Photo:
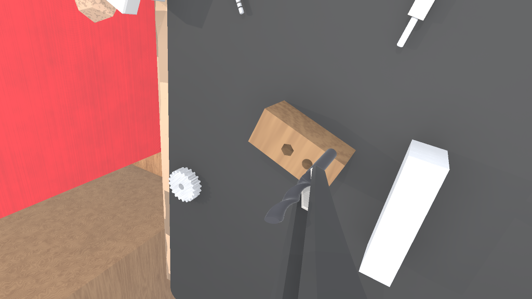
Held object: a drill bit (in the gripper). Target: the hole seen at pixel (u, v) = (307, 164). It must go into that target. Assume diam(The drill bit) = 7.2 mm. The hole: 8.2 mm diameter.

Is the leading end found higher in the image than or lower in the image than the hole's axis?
higher
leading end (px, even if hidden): (331, 153)
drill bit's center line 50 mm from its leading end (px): (303, 185)
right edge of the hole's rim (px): (312, 165)
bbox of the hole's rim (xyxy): [301, 159, 312, 169]
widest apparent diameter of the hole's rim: 11 px
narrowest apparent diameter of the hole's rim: 10 px
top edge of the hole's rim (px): (307, 159)
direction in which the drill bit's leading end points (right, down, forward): [0.46, -0.31, 0.83]
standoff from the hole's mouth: 9.2 mm
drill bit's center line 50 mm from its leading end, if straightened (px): (303, 185)
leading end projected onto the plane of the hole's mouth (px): (335, 148)
